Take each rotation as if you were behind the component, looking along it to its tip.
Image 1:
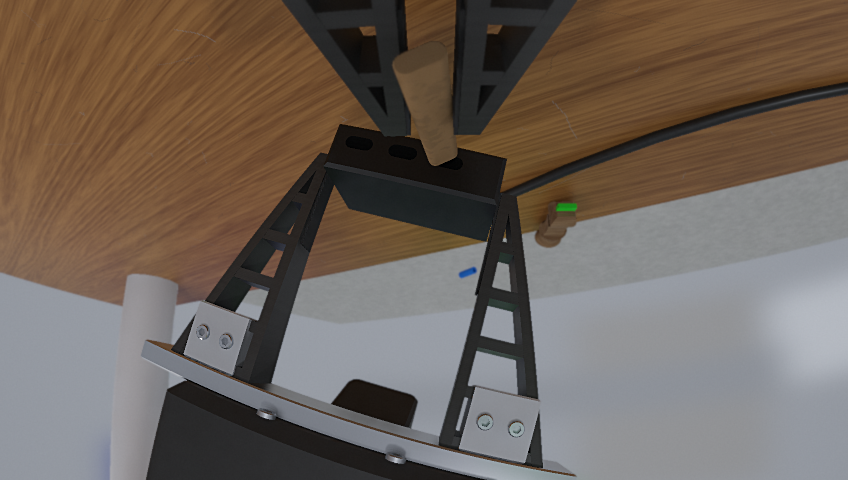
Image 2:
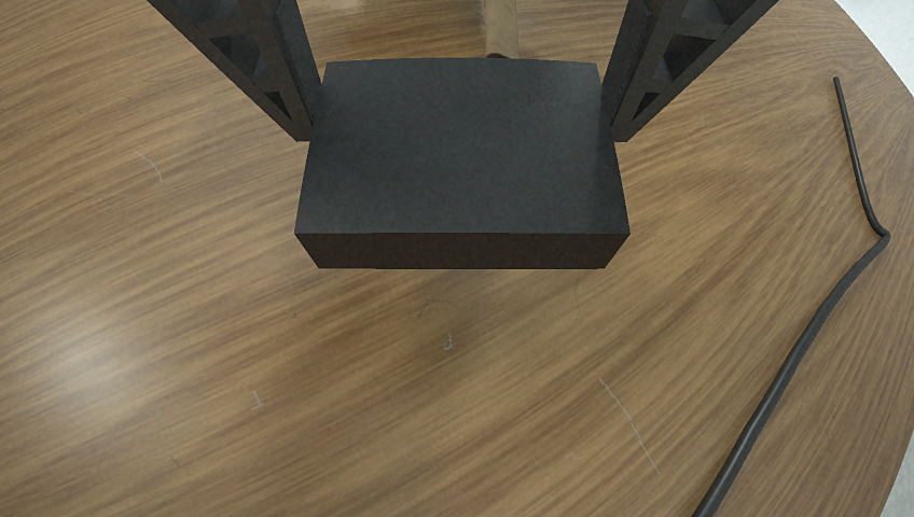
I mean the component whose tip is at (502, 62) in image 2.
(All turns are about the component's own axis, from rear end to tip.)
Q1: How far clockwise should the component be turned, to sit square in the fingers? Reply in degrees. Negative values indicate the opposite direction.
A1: 23

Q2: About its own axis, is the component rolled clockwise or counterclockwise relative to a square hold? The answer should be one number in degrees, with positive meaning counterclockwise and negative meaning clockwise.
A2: 23
